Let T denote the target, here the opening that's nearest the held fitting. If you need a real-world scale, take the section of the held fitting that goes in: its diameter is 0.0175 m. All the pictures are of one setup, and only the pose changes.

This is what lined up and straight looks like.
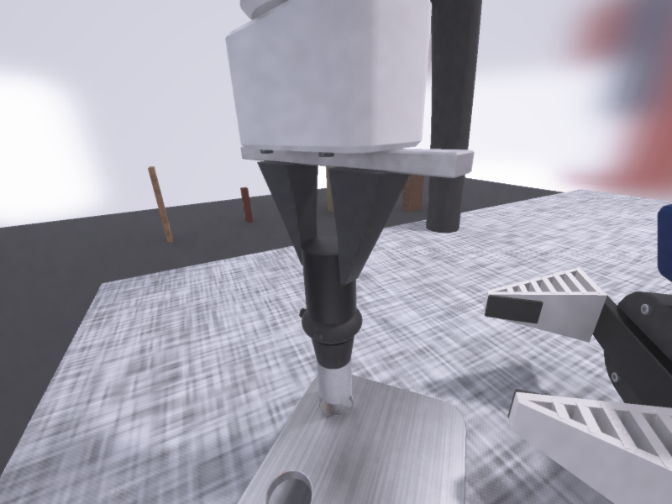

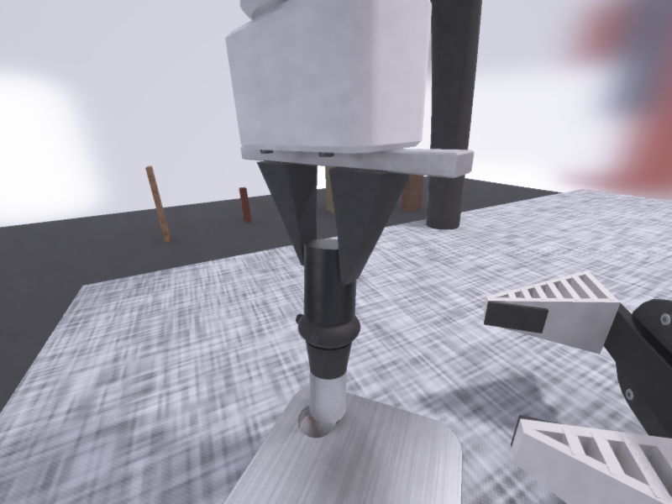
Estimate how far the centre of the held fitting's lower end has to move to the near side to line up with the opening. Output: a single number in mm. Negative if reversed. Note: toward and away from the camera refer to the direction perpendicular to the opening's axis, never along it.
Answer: 3.0

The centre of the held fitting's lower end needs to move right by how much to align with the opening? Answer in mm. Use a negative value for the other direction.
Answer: -5.1

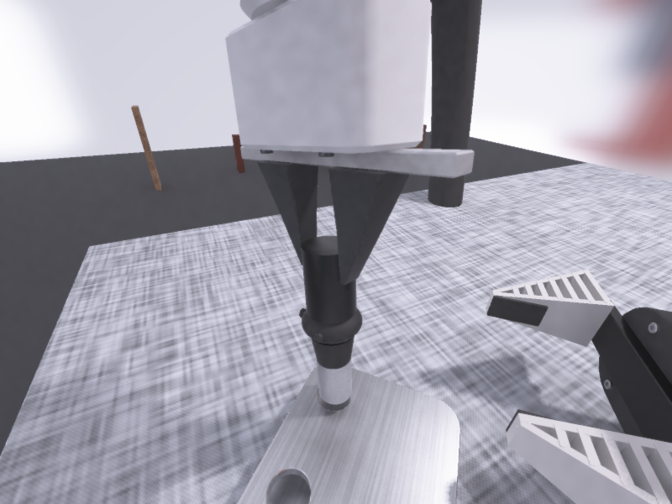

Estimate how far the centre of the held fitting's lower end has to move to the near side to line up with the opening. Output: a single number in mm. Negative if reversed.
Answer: -1.6

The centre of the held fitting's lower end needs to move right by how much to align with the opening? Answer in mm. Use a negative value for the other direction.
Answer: -0.6

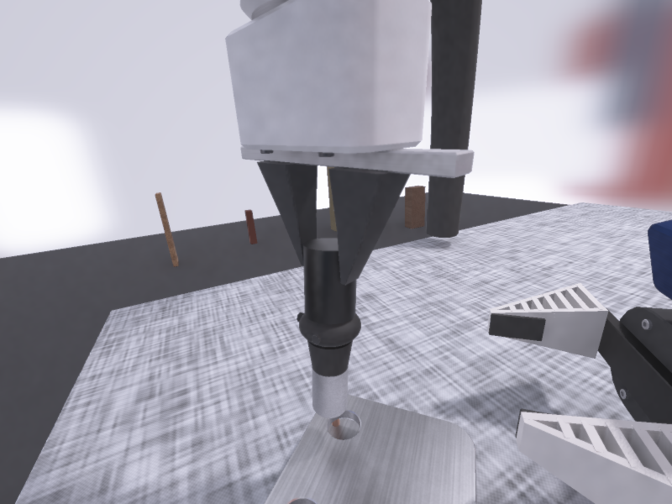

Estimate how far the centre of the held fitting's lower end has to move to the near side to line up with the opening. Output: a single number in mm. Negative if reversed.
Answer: -5.1

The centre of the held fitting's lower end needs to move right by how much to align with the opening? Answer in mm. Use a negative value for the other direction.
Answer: 6.3
